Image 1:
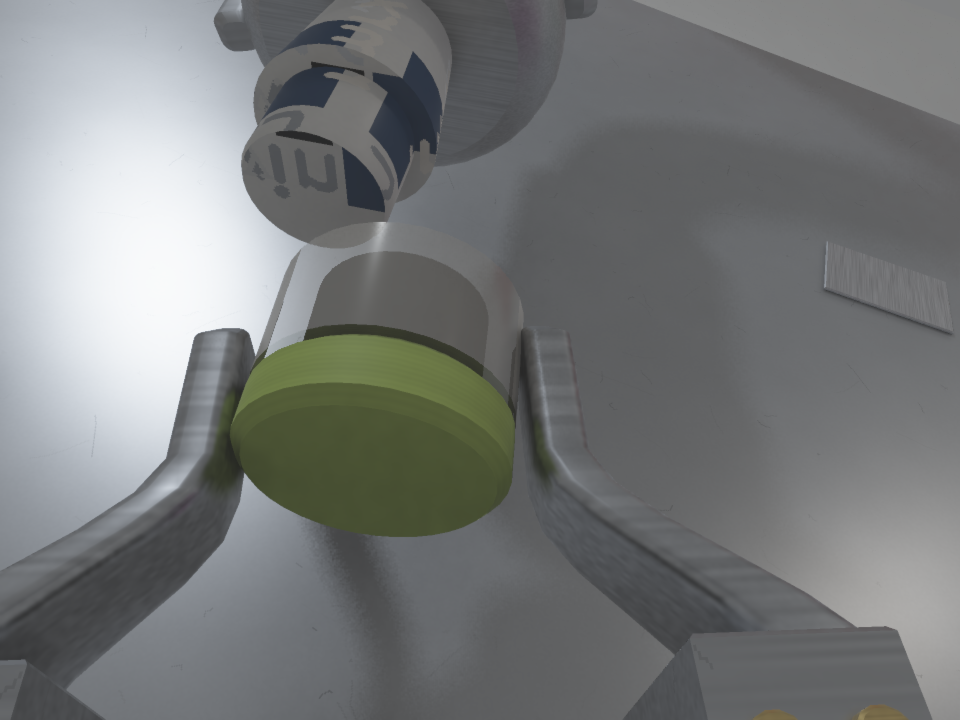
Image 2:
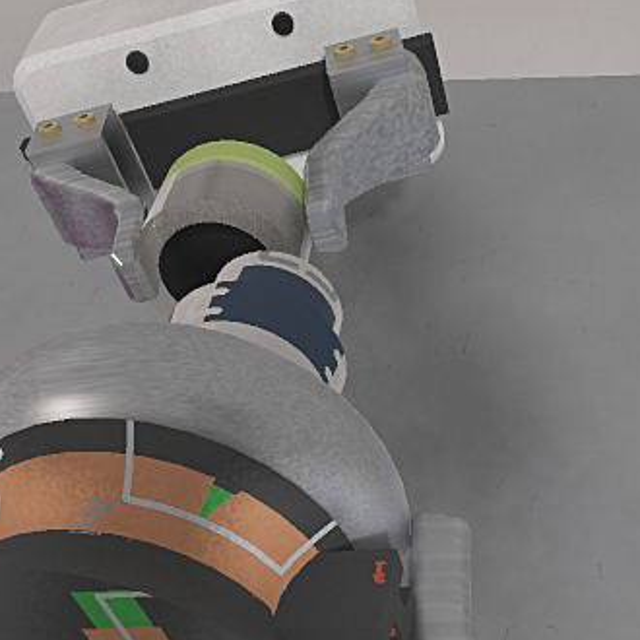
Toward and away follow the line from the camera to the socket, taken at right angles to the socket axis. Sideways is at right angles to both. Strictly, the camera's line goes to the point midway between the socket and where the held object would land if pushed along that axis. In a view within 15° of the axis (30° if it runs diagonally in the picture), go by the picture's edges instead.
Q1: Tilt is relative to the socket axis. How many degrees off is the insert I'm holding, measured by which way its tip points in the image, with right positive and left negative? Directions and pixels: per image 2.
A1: 6°
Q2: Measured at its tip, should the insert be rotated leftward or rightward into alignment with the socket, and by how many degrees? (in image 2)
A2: Leftward, 6°
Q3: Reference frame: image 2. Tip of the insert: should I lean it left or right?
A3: Left.
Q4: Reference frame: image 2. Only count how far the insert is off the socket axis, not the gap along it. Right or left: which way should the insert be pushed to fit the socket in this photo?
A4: It should be pushed to the left.
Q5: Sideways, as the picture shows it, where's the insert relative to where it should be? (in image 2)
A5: Too far right
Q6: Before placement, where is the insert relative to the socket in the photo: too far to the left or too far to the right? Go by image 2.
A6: It's too far to the right.
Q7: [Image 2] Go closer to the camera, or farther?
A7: Farther.
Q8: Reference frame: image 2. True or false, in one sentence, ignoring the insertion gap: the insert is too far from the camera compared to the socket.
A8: False, it is not too far from the camera.
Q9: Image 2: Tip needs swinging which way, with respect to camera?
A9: Away from the camera.
